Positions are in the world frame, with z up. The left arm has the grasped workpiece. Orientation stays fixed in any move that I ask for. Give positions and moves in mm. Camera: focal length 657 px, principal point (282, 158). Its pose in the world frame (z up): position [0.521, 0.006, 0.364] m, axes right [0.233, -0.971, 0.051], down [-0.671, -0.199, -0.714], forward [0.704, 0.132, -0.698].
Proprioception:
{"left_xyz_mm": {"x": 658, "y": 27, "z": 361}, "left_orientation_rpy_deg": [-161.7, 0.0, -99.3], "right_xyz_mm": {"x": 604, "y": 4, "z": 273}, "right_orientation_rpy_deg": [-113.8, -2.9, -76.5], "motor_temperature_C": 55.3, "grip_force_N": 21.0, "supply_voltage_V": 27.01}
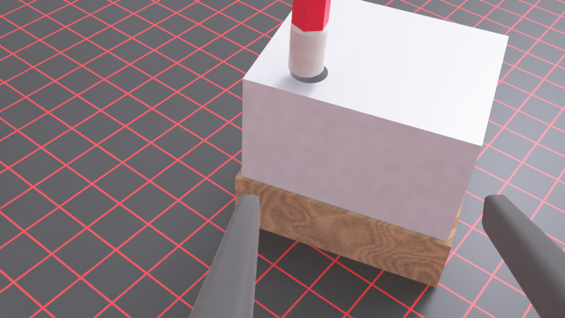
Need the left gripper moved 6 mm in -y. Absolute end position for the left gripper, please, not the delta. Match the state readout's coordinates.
{"x": 658, "y": 21, "z": 361}
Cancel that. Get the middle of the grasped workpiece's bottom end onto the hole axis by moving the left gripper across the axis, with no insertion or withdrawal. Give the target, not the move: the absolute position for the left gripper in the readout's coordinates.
{"x": 661, "y": 27, "z": 361}
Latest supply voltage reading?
27.01 V
